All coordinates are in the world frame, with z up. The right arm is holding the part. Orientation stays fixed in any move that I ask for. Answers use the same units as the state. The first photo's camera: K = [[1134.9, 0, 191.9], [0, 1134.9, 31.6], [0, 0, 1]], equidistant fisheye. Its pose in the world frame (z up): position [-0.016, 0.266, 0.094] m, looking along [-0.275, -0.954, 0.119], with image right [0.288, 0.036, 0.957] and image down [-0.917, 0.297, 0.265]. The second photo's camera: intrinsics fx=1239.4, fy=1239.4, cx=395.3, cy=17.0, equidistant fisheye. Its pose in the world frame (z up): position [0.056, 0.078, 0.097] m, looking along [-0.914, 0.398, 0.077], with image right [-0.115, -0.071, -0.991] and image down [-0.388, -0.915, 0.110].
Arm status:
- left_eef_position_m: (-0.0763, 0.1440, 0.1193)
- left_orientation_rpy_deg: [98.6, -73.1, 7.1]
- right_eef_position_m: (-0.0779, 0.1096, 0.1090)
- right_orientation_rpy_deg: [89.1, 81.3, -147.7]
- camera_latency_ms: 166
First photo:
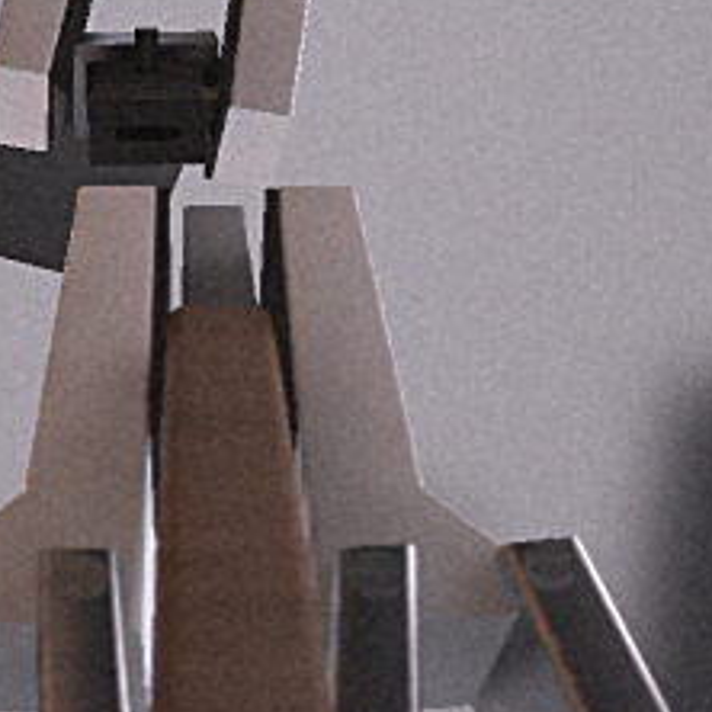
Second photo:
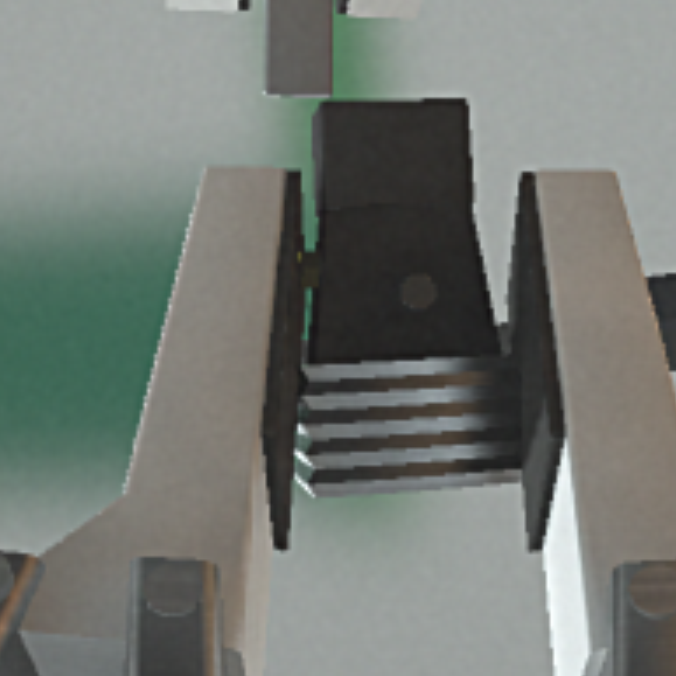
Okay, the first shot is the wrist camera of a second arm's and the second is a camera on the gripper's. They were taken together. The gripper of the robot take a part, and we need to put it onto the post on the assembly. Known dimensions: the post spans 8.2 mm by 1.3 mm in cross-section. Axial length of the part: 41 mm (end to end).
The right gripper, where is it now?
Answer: (-0.0779, 0.1096, 0.1090)

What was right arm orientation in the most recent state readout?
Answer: [89.1, 81.3, -147.7]

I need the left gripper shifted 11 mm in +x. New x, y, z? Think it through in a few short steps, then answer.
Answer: Now at (-0.0763, 0.1440, 0.1193)
Move by (0.0110, 0.0000, 0.0000)
x: -0.0763 + 0.0110 = -0.0653
y: 0.1440 + 0.0000 = 0.1440
z: 0.1193 + 0.0000 = 0.1193
Answer: (-0.0653, 0.1440, 0.1193)
